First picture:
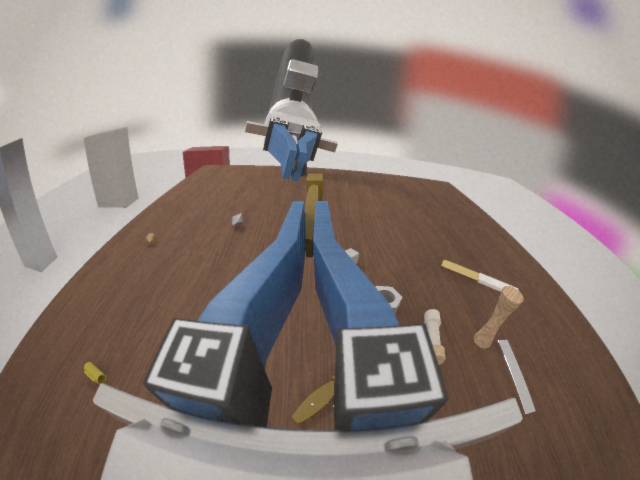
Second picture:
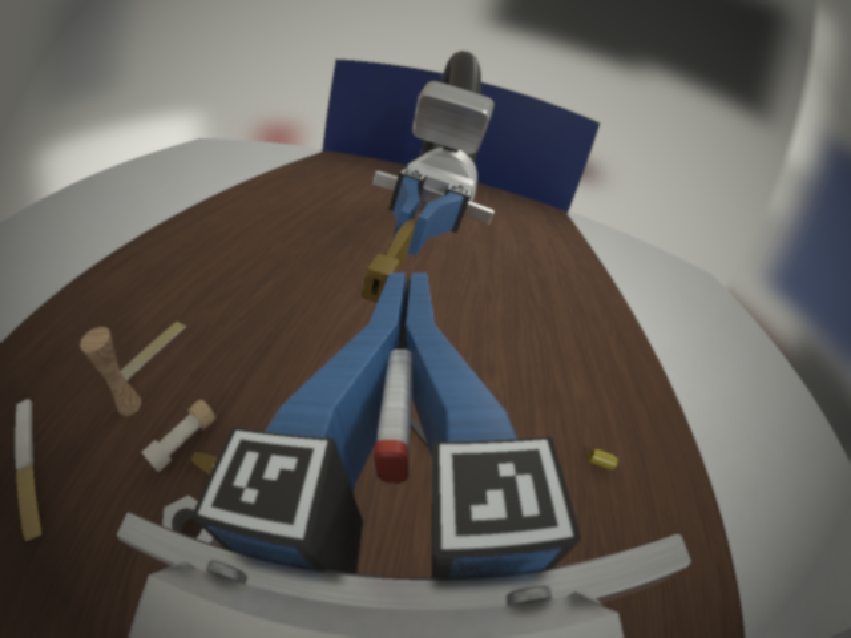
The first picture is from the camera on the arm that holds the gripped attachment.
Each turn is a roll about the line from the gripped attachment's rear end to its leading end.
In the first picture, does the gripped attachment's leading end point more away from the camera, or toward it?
Away
